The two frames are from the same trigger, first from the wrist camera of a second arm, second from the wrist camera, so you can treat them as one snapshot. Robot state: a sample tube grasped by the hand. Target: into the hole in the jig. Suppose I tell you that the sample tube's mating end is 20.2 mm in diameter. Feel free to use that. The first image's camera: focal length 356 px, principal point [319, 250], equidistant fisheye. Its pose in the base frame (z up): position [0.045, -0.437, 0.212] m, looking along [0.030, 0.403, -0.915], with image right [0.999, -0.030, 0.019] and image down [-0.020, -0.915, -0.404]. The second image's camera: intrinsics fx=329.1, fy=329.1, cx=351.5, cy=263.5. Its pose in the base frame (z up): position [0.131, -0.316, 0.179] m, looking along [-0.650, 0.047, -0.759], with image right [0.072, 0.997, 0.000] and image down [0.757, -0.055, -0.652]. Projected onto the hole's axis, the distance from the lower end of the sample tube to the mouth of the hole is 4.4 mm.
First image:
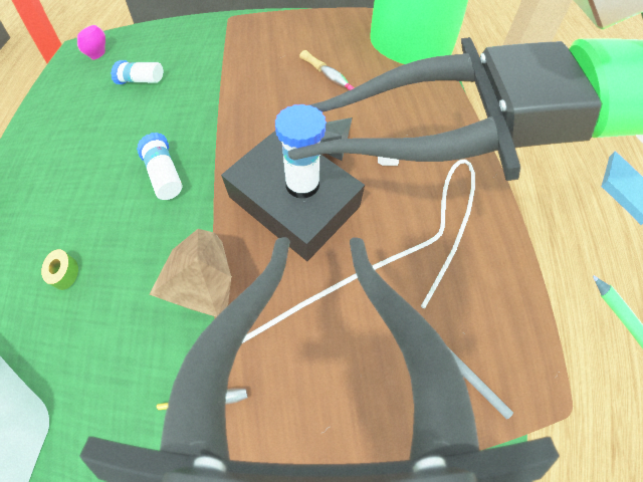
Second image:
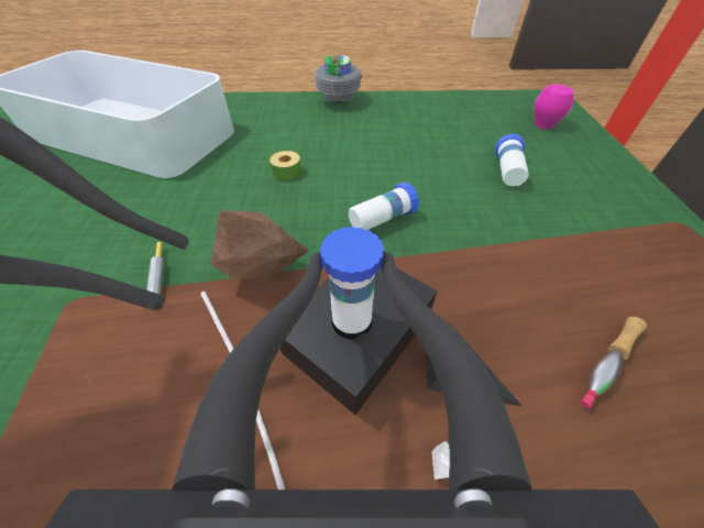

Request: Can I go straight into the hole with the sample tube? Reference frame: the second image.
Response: Yes. It's lined up and straight, so push it straight in.
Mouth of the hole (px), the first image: [302, 184]
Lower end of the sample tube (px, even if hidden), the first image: [302, 180]
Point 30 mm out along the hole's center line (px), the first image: [301, 153]
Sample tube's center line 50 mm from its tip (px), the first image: [300, 123]
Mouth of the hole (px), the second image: [352, 321]
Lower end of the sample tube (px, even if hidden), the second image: [352, 316]
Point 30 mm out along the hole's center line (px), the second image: [352, 287]
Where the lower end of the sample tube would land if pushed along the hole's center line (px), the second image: [352, 321]
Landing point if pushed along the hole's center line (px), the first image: [302, 184]
